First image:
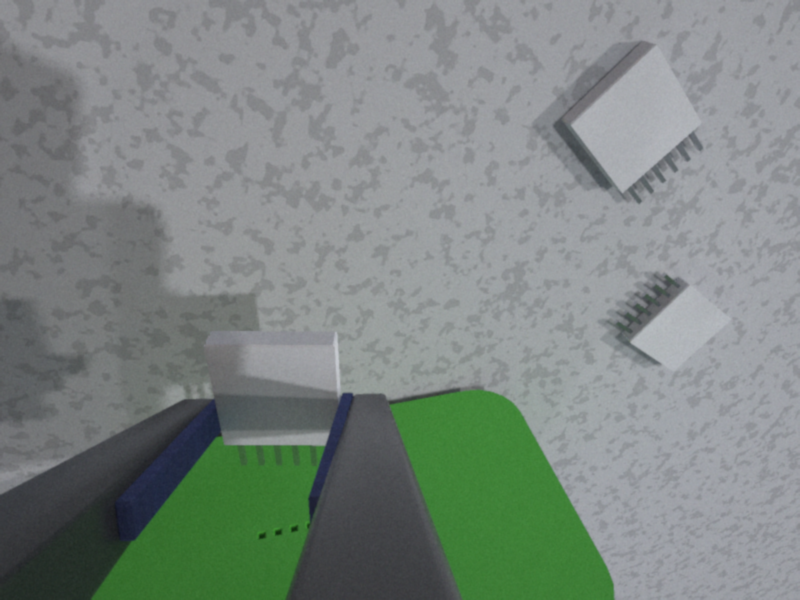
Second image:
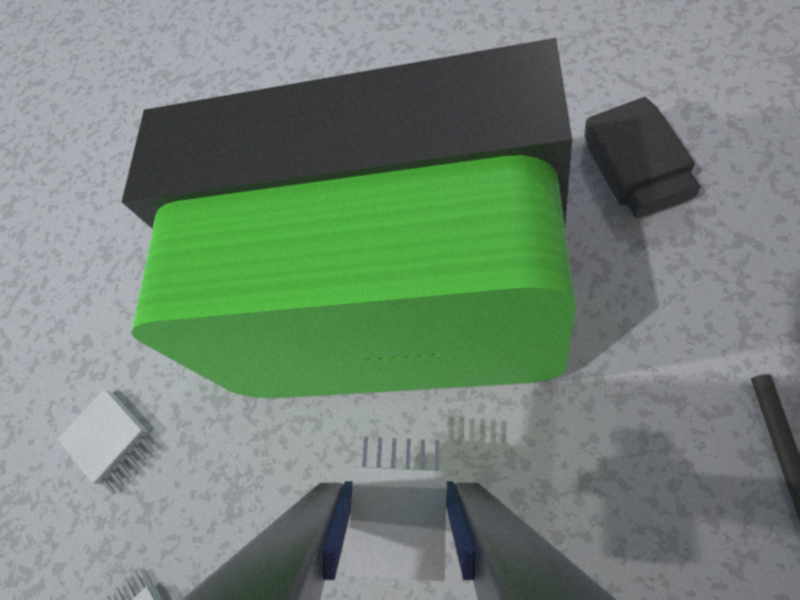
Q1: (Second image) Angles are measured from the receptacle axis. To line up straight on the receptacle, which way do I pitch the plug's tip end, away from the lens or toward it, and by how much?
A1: Away from the lens, 2°

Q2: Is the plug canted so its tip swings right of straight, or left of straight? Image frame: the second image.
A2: Right

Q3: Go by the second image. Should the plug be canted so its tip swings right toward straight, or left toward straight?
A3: Left
